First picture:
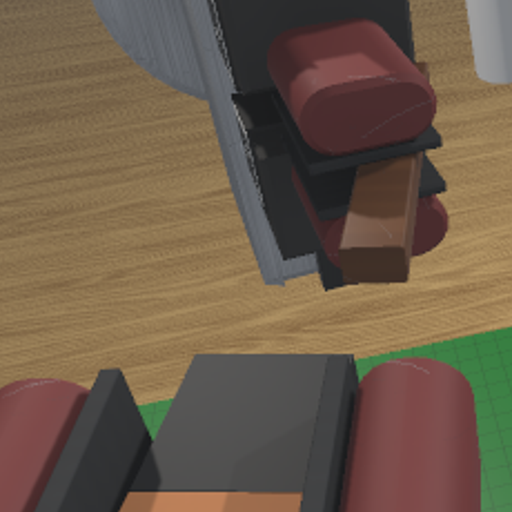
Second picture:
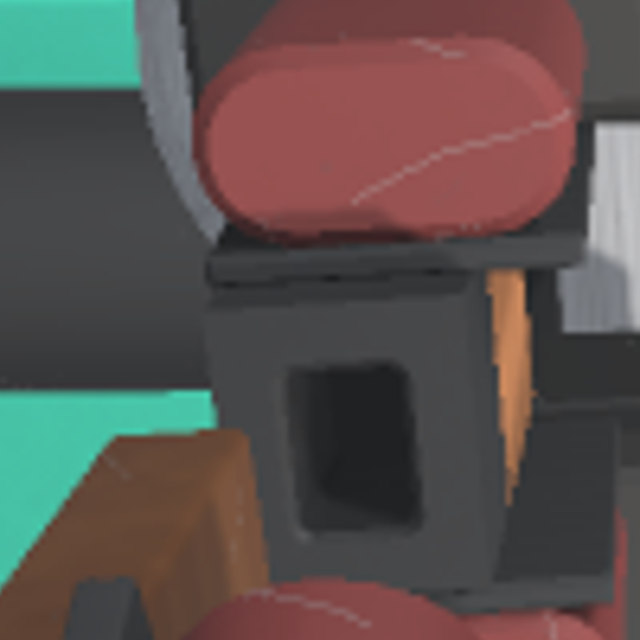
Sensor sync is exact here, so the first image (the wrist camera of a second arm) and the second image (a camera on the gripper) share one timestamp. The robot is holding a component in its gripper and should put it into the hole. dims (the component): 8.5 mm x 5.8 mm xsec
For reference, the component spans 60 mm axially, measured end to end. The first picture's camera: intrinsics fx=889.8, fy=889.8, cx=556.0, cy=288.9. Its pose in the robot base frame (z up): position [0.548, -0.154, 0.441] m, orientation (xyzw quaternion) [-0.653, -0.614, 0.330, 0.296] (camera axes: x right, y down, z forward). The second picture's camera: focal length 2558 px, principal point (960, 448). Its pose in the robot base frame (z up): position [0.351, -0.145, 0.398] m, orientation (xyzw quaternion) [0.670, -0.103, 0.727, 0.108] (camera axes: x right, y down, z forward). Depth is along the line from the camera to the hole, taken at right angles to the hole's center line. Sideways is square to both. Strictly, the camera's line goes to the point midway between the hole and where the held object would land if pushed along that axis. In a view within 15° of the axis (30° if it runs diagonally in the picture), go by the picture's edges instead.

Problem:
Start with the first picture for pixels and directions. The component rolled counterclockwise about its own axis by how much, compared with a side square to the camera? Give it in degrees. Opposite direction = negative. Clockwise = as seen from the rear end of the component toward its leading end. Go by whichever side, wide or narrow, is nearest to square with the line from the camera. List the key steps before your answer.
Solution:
Across its leading end, its midline runs from (340, 267) to (406, 265)
Square to the camera, that would run from (340, 260) to (406, 271)
So it's rolled about 15° clockwise
Final answer: -15

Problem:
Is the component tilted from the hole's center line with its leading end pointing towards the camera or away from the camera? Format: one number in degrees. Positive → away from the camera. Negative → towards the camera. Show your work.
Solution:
Leading end at (373, 266)
20 mm back along its center line: (387, 187)
If it were straight, that would be at (397, 182)
The difference has a component of 7.4 px away from the camera
At about 5.64 px/mm, that's 7.4 / 5.64 = 1.3 mm
Its rear end leans asin(1.3 / 20) = 4° that way, so its leading end points towards the camera
Final answer: -4

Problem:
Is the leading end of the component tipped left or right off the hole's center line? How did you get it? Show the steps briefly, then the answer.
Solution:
Leading end at (373, 266)
20 mm back along its center line: (387, 187)
If it were straight, that would be at (397, 182)
The difference has a component of 8.4 px left
At about 6.97 px/mm, that's 8.4 / 6.97 = 1.2 mm
Its rear end leans asin(1.2 / 20) = 3° that way, so its leading end points right
Final answer: Right

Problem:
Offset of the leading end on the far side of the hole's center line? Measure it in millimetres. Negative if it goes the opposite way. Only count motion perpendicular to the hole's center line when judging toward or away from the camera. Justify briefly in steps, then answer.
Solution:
The first picture: leading end at (373, 266), hole at (287, 400)
The second picture: leading end at (191, 526), hole at (349, 452)
Let g be the gap along the axis, d the offset away from the first picture's camera, and s the offset to the right in the first picture
s ≈ 4.7 mm
In the first picture it looks 19.3 mm out along the axis: 0.75 g - 0.66 d + 0.02 s = 19.3
In the second picture it looks 5.5 mm out along the axis: 0.28 g + 0.76 d - 0.59 s = 5.5
Solving: g = 26.6 mm, d = 1.1 mm
Final answer: 1.1
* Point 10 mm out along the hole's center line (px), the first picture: (309, 335)
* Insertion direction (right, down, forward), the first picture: [-0.02, 0.63, -0.77]
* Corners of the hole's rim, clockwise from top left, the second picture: (280, 374), (400, 366), (416, 528), (298, 536)
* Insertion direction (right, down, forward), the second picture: [-0.11, -0.25, 0.96]
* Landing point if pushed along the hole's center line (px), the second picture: (283, 382)
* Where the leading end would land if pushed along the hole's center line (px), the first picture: (329, 419)
